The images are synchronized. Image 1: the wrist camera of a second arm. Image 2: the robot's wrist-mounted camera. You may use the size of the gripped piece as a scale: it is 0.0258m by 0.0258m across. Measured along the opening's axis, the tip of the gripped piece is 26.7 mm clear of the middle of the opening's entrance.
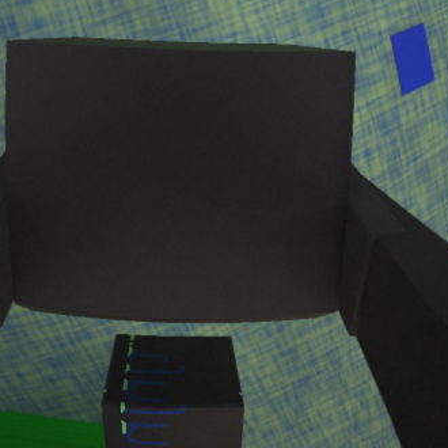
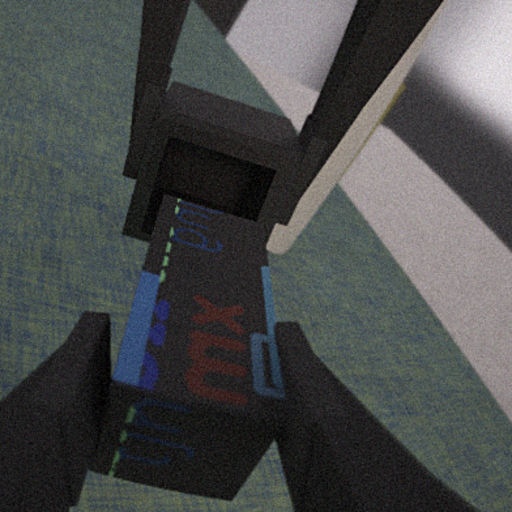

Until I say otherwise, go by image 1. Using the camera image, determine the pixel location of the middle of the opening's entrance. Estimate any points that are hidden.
[173, 262]

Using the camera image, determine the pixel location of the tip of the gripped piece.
[173, 367]

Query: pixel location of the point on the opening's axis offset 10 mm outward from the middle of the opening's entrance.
[173, 306]

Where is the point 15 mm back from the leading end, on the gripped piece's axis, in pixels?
[173, 416]

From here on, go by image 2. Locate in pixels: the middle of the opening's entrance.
[206, 202]

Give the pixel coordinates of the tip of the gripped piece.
[199, 250]

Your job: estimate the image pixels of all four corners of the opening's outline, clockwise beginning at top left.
[168, 135], [276, 170], [240, 261], [140, 231]

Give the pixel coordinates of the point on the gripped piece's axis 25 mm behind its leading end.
[193, 309]

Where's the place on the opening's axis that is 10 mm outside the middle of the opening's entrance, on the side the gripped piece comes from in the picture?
[204, 217]

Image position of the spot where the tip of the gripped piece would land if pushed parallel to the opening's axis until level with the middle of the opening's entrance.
[204, 206]

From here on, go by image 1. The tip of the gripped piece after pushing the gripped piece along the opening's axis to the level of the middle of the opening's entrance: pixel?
[174, 258]

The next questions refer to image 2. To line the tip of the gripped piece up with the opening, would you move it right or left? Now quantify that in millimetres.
0 mm

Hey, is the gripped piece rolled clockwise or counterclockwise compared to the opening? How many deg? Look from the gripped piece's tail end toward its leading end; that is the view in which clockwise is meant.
0°

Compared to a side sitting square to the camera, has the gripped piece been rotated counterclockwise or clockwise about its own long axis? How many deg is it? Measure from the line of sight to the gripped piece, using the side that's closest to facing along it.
12° clockwise

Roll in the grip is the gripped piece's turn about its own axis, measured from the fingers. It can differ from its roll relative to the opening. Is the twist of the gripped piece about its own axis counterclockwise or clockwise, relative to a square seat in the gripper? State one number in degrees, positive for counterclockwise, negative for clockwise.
-14

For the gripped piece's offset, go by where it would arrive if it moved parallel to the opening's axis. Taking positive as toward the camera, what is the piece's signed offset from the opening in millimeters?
-1 mm

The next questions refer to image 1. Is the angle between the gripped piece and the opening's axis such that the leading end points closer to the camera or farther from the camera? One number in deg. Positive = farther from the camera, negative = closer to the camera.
0
